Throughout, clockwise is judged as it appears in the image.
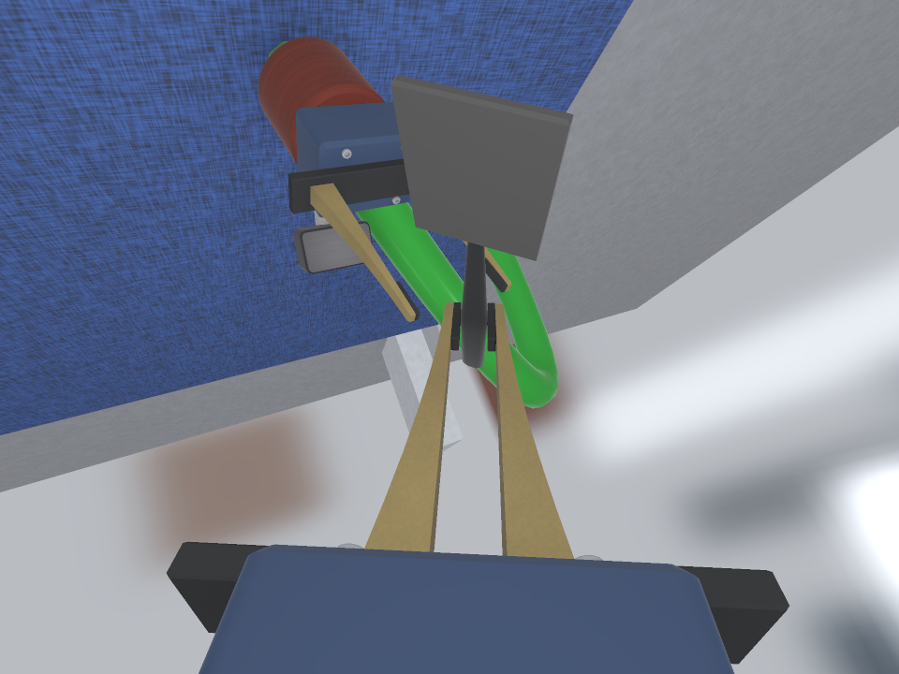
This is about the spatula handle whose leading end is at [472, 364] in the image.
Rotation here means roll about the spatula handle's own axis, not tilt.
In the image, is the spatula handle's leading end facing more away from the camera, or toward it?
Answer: away
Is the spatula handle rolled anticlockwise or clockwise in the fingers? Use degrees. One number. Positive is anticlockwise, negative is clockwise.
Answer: -17
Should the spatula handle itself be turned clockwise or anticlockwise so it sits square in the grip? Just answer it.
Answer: anticlockwise
